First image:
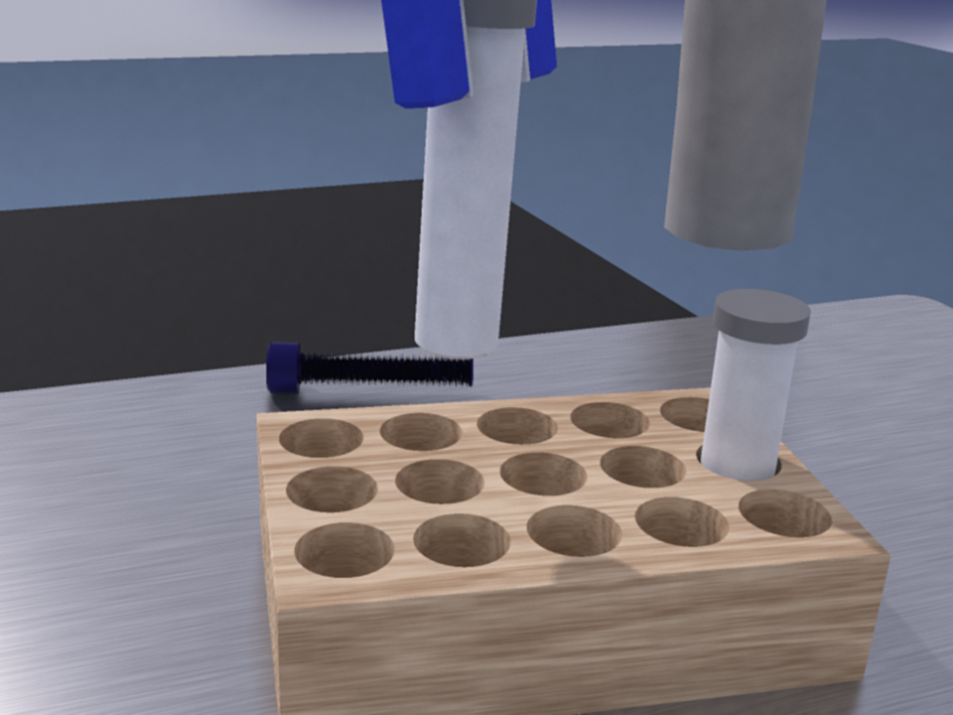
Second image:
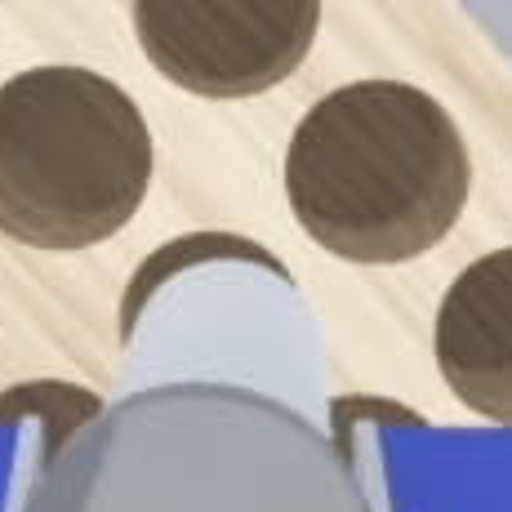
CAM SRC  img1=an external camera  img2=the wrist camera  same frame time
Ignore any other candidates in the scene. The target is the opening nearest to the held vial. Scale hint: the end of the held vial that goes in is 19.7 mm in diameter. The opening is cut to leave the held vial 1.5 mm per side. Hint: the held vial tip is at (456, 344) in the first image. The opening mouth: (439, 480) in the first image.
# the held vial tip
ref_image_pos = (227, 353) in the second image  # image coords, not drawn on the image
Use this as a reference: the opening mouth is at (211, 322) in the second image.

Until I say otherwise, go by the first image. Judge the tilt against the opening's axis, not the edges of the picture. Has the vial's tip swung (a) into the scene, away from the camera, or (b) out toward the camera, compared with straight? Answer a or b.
b

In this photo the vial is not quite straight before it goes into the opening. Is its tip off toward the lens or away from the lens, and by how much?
Toward the lens, 2°

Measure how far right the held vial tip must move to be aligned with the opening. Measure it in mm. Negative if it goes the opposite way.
-2.7

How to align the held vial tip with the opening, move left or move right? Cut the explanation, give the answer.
Left

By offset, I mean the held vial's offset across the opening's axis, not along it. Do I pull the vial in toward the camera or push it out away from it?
Push it out away from the camera, 3.2 mm.

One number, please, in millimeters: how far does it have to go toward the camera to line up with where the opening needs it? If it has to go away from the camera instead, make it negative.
-3.2 mm

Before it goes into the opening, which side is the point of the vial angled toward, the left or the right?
It's angled toward the left.

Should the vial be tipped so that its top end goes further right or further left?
left

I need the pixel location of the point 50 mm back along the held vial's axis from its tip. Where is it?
(471, 133)

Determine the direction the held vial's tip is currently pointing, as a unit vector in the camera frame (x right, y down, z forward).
[-0.07, 0.92, 0.38]

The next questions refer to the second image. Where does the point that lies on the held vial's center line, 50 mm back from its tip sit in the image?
(210, 467)

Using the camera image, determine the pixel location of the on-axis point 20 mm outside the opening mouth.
(212, 354)

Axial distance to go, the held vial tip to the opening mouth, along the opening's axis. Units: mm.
38.9 mm

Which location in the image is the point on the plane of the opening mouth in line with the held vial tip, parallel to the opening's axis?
(223, 290)

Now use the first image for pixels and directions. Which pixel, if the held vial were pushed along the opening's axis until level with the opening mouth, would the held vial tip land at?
(450, 487)

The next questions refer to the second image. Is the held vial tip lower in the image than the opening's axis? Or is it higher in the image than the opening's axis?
Higher
